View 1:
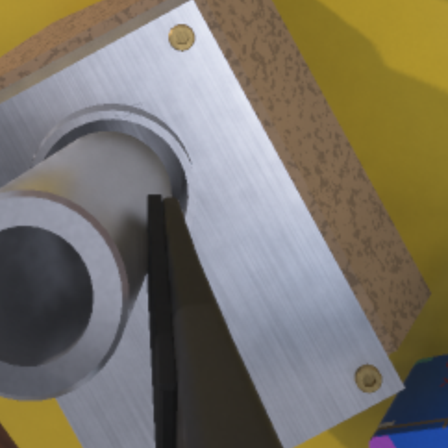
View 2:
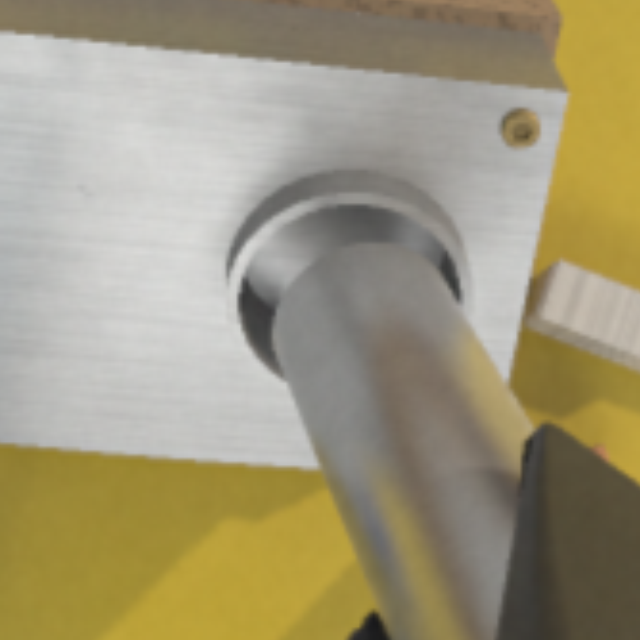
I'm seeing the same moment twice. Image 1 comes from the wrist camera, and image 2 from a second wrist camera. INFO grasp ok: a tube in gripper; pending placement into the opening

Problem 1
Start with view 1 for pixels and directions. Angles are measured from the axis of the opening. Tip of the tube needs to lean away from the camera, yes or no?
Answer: No
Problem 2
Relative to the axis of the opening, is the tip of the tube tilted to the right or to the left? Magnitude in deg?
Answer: 6° right
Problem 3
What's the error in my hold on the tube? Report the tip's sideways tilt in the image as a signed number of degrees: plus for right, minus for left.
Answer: 6°
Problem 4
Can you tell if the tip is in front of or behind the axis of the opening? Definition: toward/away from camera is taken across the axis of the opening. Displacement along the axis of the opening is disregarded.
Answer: in front
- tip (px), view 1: (108, 195)
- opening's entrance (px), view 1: (111, 195)
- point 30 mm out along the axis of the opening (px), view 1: (111, 245)
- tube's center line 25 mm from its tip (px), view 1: (90, 216)
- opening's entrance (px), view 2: (350, 304)
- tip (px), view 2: (363, 324)
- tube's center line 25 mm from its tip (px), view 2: (417, 433)
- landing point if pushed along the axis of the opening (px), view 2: (360, 305)
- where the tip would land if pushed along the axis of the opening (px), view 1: (108, 188)
